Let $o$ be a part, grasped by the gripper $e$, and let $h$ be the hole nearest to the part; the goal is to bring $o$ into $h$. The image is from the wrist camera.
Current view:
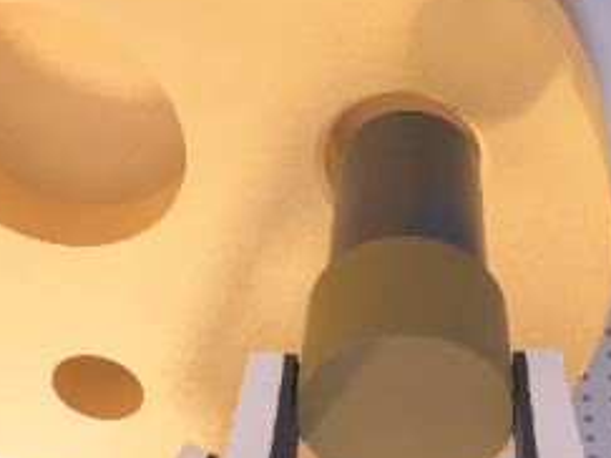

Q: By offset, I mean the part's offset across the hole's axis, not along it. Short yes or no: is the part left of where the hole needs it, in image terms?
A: No

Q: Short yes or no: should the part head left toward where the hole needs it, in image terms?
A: Yes

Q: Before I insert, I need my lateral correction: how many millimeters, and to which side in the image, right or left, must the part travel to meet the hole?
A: 1.8 mm, left

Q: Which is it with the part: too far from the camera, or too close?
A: Too close to the camera, 5.7 mm.

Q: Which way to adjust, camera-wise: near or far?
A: Far.

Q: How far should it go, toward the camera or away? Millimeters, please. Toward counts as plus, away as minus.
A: -5.7 mm

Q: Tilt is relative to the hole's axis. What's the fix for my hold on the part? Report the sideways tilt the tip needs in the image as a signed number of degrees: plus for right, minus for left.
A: 3°
